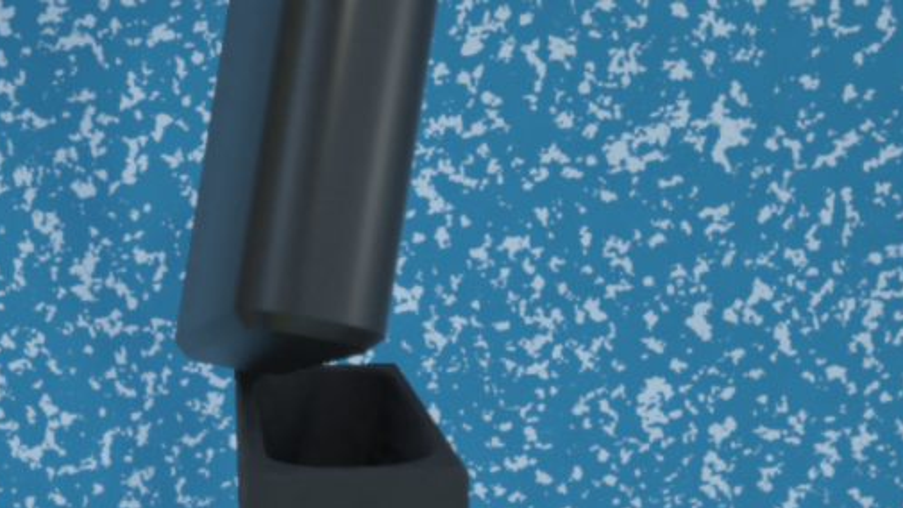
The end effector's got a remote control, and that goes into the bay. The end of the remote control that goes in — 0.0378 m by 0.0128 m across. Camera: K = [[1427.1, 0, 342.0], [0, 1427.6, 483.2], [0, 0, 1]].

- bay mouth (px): (334, 409)
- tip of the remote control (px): (266, 354)
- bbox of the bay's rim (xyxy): [253, 367, 430, 466]
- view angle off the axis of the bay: 76.8 degrees
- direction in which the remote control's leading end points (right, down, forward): [-0.15, 0.99, -0.03]
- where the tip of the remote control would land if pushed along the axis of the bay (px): (268, 411)
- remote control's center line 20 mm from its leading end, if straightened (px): (261, 124)
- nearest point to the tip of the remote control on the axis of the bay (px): (333, 352)
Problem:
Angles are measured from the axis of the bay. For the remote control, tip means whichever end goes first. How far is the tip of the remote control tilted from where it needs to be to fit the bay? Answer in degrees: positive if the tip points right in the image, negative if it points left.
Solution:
-9.9°
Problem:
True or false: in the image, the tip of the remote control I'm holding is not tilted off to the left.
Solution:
False
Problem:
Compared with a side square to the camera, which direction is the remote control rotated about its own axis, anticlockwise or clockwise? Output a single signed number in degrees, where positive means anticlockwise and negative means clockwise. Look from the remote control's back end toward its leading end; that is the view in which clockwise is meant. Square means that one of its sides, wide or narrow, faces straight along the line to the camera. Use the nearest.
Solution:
12.1
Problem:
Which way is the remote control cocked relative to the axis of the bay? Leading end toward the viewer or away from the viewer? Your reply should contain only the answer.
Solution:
toward
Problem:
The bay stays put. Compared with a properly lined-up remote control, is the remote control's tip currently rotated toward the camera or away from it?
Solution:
The tip is rotated 17.7° toward the camera.
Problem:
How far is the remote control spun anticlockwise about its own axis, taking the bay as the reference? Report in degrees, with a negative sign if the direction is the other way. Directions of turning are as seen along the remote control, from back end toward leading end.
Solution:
9.3
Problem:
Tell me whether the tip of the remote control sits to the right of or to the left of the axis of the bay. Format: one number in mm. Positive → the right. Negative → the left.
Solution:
-6.0
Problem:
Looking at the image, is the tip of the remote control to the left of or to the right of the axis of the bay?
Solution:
left
